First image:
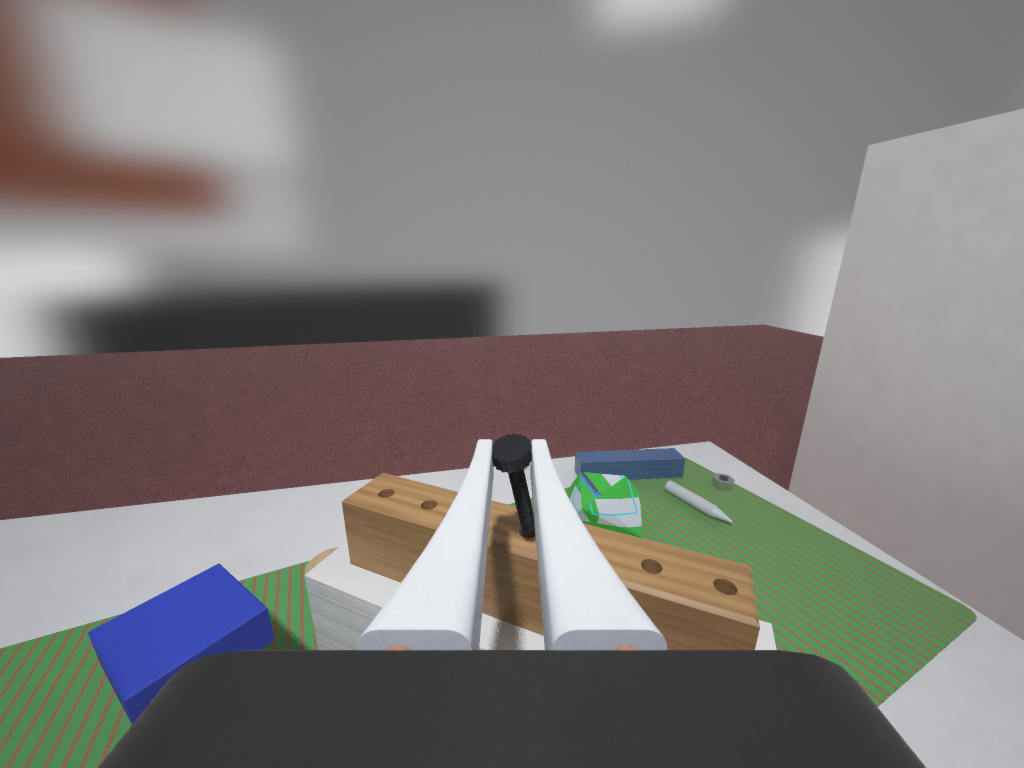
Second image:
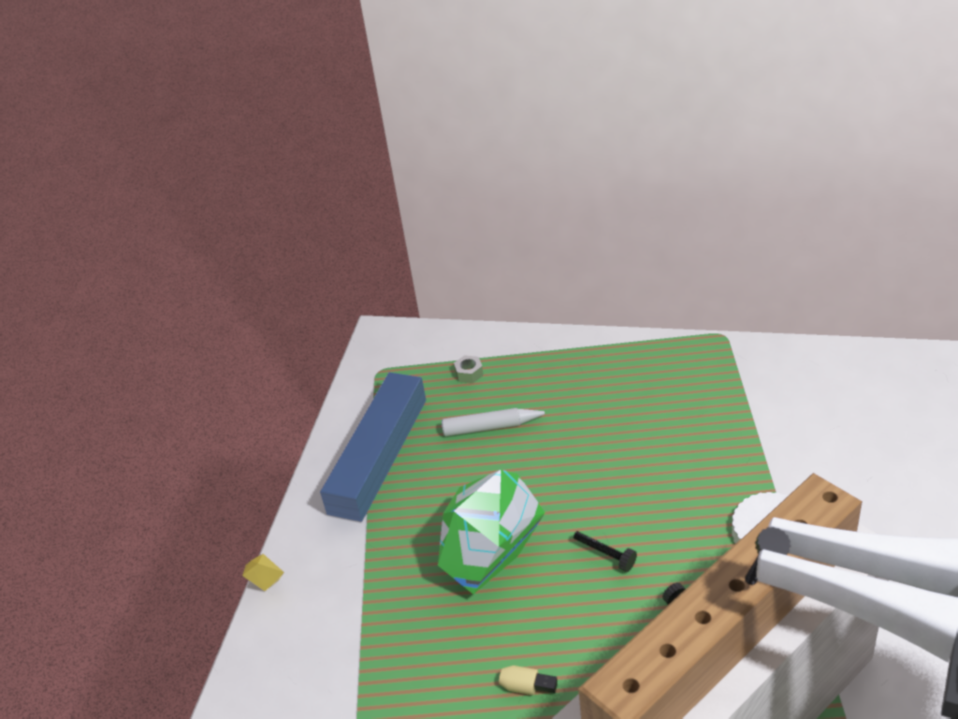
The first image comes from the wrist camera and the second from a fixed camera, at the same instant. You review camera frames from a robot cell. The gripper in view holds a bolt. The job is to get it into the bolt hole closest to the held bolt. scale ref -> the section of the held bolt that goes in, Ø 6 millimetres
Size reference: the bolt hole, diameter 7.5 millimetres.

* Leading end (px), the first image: (528, 527)
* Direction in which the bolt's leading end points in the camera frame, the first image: [0.17, 0.84, 0.52]
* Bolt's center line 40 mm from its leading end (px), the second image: (773, 543)
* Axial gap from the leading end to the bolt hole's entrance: 7.1 mm
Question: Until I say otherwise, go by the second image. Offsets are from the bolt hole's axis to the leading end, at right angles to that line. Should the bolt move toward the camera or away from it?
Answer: away
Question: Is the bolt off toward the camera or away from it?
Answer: toward
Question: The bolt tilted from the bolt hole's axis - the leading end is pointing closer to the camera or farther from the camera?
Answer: Farther
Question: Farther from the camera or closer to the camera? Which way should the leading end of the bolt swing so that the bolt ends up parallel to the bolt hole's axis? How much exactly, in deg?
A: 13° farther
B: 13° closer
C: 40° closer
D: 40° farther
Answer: B
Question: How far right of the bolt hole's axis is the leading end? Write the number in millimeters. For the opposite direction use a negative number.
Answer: 6.0
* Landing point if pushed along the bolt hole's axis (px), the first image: (528, 542)
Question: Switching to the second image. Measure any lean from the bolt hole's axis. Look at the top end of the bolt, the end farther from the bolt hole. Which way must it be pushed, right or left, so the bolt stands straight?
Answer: Left
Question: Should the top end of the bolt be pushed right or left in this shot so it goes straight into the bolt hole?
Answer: Left.
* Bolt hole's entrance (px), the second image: (736, 585)
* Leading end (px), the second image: (750, 579)
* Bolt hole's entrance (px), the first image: (528, 532)
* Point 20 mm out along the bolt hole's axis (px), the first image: (528, 489)
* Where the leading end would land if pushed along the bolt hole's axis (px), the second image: (749, 589)
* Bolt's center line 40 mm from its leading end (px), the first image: (511, 450)
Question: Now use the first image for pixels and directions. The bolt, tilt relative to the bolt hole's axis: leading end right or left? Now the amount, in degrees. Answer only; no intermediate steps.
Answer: Right, 9°
